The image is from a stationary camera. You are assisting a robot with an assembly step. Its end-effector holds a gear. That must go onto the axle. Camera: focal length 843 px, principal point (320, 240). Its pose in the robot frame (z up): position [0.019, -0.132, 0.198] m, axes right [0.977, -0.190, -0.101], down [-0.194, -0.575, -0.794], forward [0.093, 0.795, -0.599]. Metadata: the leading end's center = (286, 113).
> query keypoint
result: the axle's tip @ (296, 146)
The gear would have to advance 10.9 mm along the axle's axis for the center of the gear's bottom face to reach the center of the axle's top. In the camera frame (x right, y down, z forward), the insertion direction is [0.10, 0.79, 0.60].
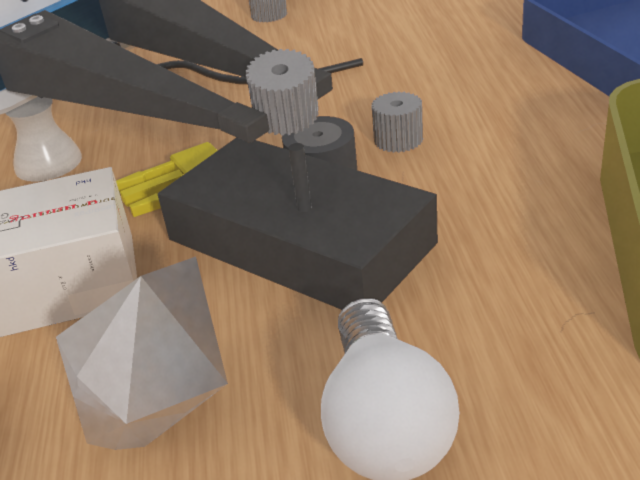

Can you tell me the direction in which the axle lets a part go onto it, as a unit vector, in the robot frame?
[0.00, 0.00, -1.00]

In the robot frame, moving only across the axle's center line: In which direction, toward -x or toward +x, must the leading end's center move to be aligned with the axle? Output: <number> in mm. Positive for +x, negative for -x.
1.4

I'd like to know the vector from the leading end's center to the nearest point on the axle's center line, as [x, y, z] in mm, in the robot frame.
[1.4, -4.7, 0.0]

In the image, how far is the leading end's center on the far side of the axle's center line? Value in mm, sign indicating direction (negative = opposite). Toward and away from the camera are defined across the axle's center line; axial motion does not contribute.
4.6

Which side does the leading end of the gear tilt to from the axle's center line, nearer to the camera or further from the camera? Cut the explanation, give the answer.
Further

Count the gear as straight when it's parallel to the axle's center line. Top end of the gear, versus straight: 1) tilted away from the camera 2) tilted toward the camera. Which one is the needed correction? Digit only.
1

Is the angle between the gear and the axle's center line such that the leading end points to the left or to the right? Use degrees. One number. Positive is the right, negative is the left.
0

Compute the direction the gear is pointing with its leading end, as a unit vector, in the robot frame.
[0.02, 0.20, -0.98]

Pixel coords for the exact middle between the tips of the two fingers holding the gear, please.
(292, 107)

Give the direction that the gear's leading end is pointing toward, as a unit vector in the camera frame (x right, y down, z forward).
[0.08, 0.66, 0.75]

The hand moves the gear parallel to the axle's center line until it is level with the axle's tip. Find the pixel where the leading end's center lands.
(290, 141)
